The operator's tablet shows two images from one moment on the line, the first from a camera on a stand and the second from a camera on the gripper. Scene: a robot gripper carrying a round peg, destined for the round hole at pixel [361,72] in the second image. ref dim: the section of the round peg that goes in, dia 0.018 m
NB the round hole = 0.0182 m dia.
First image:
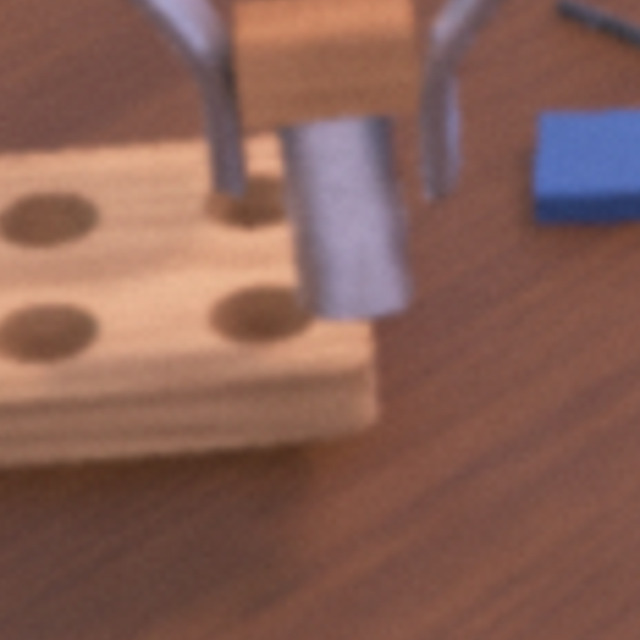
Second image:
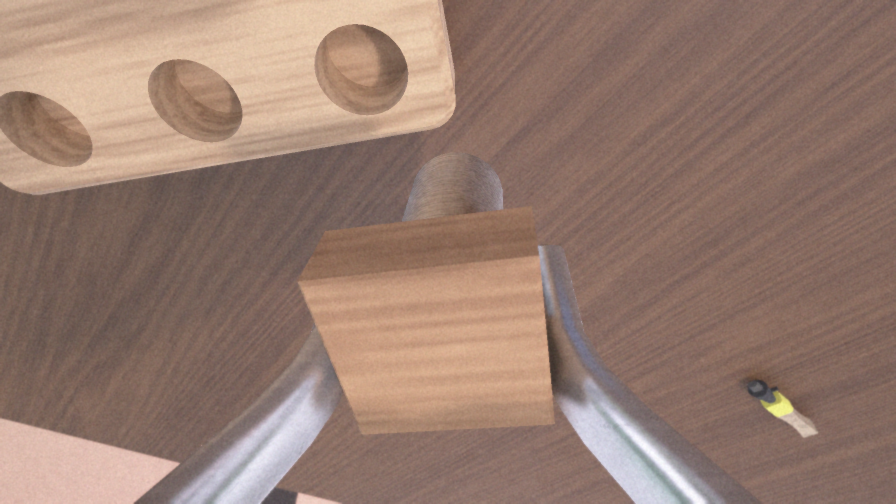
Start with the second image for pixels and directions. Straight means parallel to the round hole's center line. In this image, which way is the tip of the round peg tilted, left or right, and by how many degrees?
Right, 6 degrees
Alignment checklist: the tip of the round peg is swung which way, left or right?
right
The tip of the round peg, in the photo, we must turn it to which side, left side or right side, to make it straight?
left
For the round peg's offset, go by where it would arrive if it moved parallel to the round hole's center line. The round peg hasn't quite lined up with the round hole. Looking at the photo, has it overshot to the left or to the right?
It has overshot to the right.
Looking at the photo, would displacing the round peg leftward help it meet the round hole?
Yes
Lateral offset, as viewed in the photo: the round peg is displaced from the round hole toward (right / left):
Right
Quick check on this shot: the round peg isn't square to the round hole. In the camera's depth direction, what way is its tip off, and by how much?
Away from the camera, 10°
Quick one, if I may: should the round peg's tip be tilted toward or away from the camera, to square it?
Toward
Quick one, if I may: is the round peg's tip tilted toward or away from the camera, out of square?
Away
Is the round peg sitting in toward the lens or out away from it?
out
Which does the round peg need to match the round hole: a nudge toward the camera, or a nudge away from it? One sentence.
It needs a nudge toward the camera.
